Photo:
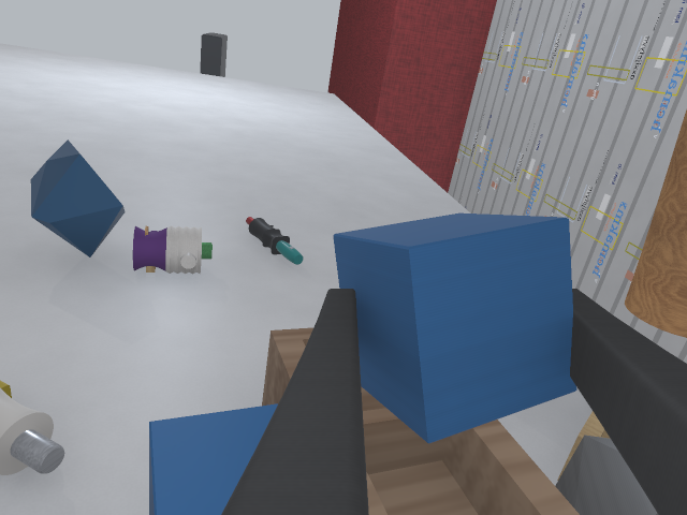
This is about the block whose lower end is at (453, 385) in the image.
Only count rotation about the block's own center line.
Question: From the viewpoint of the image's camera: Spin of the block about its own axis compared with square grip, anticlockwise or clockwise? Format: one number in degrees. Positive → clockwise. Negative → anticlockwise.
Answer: -22.3
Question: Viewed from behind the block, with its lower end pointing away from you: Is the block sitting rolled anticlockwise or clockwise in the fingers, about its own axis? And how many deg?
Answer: anticlockwise, 22.3°
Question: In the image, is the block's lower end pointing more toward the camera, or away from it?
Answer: away
